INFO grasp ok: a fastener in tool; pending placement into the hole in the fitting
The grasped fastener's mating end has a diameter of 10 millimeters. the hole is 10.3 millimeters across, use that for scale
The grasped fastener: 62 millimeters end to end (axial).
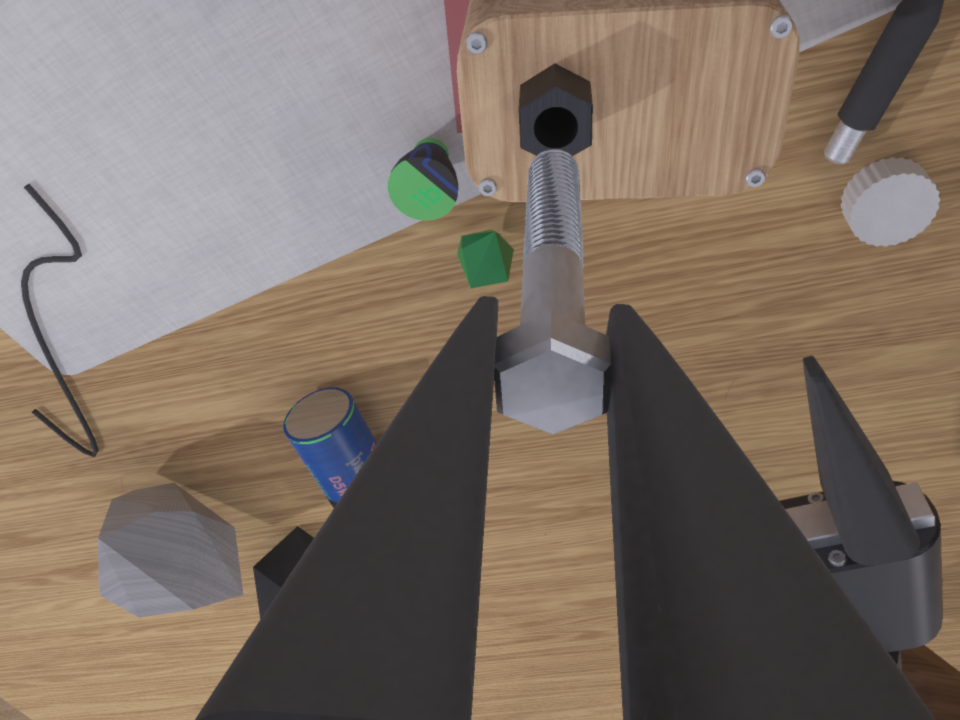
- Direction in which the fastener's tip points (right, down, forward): [0.07, -0.66, 0.75]
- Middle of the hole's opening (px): (555, 128)

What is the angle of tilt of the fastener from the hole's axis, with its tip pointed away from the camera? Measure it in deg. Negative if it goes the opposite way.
0

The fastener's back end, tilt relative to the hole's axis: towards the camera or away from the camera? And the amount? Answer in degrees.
0°
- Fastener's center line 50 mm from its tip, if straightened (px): (555, 336)
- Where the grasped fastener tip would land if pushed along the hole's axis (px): (552, 99)
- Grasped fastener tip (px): (553, 171)
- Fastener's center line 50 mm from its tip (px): (552, 336)

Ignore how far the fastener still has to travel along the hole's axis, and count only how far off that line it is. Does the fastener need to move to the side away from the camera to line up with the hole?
Yes
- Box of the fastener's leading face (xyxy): [529, 148, 578, 193]

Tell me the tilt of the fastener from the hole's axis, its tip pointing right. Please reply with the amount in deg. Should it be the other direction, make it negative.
1
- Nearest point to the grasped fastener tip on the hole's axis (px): (557, 202)
